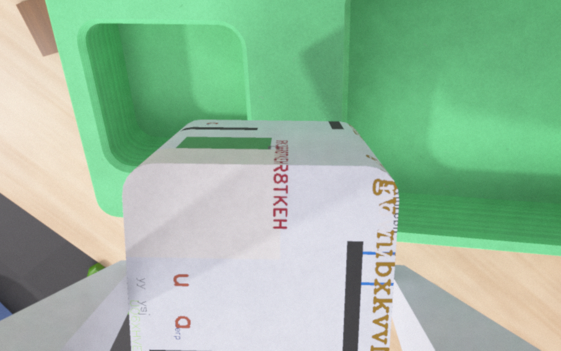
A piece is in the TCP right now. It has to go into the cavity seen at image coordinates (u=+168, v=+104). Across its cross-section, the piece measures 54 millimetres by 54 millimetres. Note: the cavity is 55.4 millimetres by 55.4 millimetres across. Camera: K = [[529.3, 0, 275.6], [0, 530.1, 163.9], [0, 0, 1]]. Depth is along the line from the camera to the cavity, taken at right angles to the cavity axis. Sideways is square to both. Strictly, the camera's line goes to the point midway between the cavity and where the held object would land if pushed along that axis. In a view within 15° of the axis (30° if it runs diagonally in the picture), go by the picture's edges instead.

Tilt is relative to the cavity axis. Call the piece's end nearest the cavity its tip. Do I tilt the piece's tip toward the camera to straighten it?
Yes.
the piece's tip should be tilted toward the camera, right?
yes
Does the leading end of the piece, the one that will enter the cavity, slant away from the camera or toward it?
away
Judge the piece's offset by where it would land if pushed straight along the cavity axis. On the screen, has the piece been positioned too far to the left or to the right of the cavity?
It has been positioned too far to the right.
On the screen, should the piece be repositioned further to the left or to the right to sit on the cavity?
It should be repositioned further to the left.
